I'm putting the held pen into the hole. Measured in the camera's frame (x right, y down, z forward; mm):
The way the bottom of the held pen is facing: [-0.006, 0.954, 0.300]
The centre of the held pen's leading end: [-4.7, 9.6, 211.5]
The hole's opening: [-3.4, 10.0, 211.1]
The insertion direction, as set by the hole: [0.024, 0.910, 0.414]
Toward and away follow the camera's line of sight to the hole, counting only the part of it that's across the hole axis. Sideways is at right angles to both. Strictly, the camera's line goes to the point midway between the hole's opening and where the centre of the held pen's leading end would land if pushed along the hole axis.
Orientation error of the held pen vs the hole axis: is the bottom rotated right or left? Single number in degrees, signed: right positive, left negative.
-2
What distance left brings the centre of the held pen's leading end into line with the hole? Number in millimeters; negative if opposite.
-1
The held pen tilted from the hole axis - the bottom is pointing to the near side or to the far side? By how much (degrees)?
7° to the near side
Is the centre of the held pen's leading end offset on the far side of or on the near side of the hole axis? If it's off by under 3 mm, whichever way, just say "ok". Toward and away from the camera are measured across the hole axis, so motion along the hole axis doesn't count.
ok
